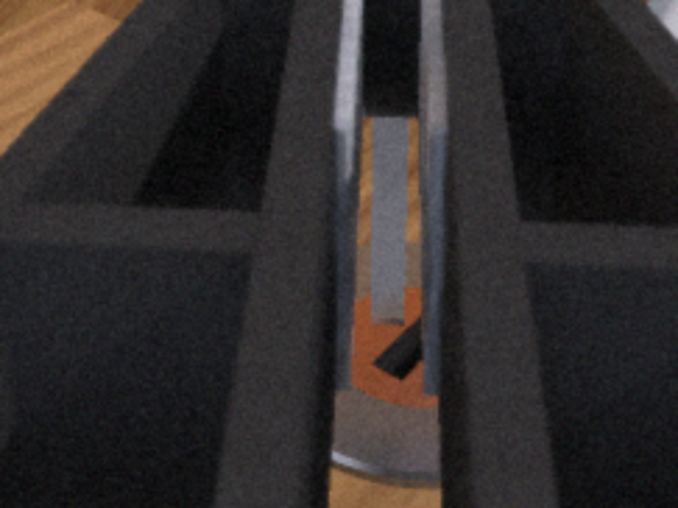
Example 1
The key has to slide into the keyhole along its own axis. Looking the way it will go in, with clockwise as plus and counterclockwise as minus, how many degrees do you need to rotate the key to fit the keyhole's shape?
+35°

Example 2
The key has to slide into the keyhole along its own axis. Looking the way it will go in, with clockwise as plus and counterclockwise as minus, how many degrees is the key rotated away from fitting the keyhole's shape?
-35°

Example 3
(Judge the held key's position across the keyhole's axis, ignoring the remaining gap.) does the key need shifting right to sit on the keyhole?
yes

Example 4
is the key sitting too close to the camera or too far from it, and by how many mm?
too close to the camera, 4 mm

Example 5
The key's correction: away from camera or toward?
Away from the camera.
